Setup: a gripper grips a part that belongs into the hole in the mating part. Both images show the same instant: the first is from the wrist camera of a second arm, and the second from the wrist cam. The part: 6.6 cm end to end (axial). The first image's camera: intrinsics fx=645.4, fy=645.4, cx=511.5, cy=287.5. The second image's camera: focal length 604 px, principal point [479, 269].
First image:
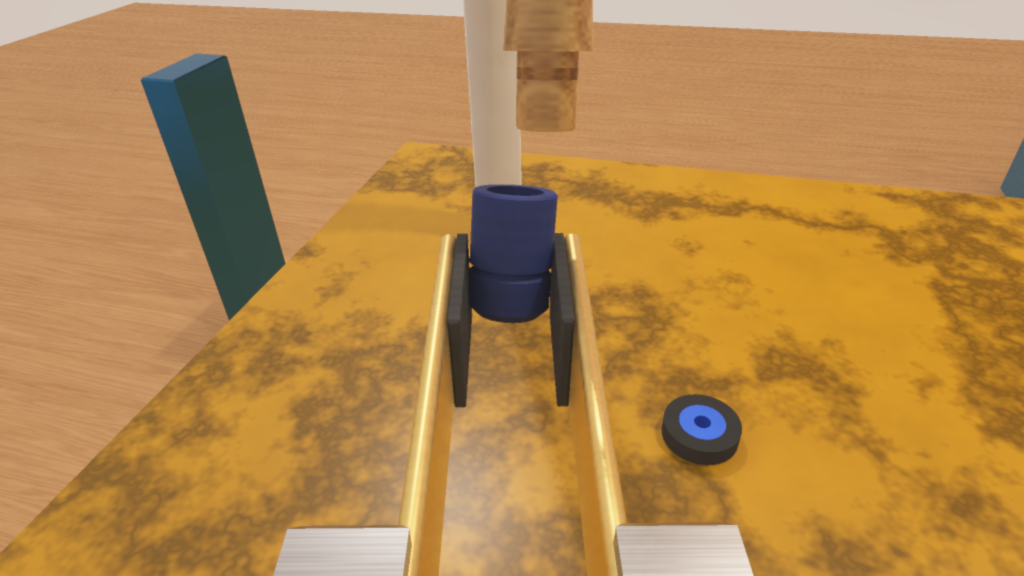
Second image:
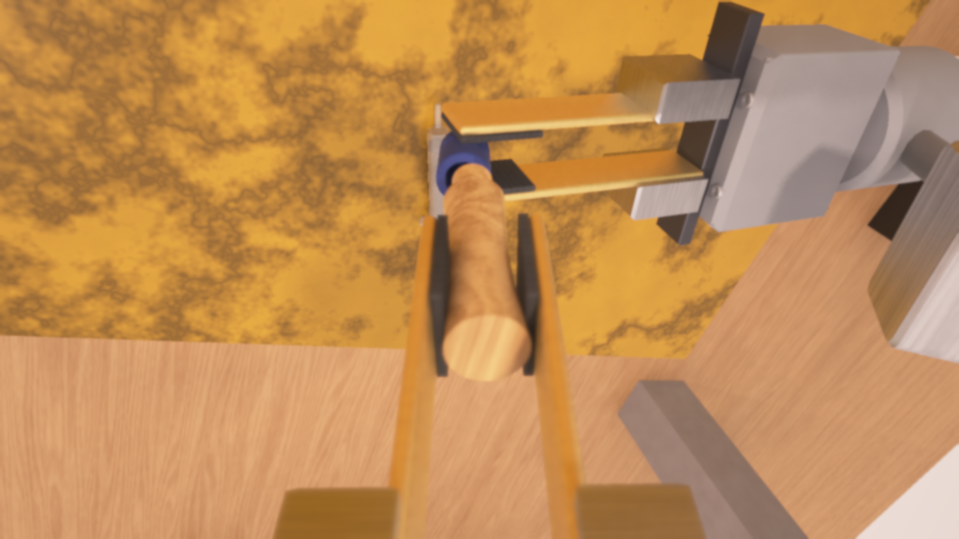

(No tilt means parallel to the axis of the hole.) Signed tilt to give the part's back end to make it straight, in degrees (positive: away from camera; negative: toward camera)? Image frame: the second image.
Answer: -2.9°

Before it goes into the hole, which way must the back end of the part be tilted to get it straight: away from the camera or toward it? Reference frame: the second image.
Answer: The back end must be tilted 2.9° toward the camera.

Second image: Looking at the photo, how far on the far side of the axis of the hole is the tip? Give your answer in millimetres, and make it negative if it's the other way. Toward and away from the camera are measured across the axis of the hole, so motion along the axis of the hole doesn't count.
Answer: -4.6
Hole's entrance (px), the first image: [515, 190]
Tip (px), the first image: [545, 128]
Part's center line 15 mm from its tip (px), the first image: [548, 38]
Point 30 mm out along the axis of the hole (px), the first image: [525, 16]
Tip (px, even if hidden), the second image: [472, 181]
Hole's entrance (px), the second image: [463, 179]
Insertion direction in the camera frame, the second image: [-0.01, -0.53, 0.85]
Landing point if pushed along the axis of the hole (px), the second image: [472, 164]
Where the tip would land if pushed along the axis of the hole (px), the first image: [540, 194]

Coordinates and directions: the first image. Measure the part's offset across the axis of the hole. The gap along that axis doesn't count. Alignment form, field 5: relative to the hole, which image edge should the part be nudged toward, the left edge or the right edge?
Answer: Left edge

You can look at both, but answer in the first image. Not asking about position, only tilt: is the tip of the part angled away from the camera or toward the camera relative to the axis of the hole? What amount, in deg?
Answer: Away, 2.7°
